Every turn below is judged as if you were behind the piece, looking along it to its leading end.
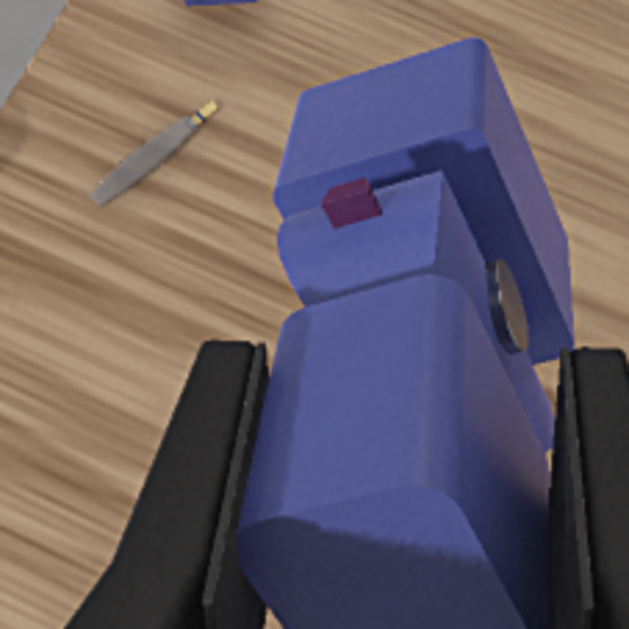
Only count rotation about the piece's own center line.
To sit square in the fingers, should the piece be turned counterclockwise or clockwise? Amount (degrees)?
clockwise, 22 degrees

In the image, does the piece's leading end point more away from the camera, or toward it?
away
